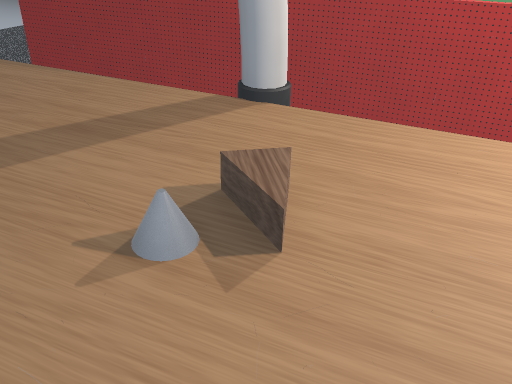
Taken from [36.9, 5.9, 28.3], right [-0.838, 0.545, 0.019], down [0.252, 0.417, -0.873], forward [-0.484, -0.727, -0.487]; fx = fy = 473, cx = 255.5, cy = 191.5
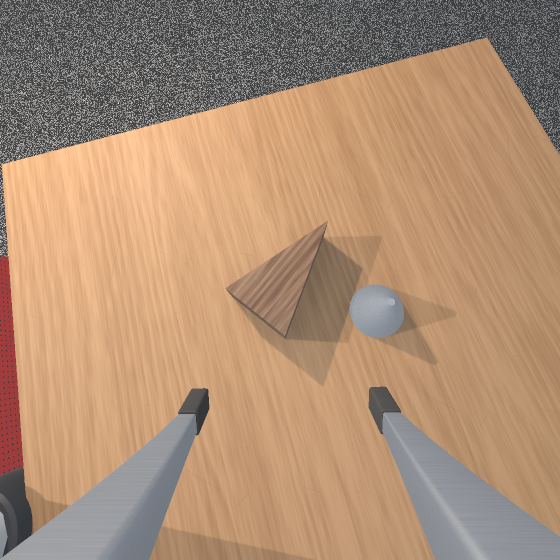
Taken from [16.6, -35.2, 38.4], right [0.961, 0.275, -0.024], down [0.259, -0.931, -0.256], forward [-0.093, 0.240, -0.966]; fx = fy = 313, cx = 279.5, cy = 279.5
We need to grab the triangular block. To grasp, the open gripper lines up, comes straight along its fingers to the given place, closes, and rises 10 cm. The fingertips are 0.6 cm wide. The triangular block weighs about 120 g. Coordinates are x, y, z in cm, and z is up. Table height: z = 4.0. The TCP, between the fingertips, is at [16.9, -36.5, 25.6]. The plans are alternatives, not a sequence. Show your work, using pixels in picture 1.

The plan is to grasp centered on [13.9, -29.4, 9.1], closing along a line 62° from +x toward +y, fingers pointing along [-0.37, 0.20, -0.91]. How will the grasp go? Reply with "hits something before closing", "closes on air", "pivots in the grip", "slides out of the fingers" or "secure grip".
Open fingertips: [250, 141] and [255, 168]
Their height above the table: 5.1 cm
Way in: clear.
Between the pads: nothing. They close 0.6 cm short of it.
Answer: closes on air

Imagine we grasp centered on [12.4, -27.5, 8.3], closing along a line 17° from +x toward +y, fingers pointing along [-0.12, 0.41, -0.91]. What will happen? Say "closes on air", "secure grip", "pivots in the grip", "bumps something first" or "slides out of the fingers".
Open fingertips: [256, 175] and [295, 155]
Their height above the table: 4.3 cm
Way in: a finger hits the triangular block at [248, 175].
Answer: bumps something first

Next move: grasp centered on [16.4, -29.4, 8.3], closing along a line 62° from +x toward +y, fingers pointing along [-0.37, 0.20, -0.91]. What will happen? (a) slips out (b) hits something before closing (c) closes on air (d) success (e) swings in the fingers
Open fingertips: [229, 153] and [232, 181]
Their height above the table: 4.3 cm
Way in: a finger hits the triangular block at [224, 151].
Answer: b
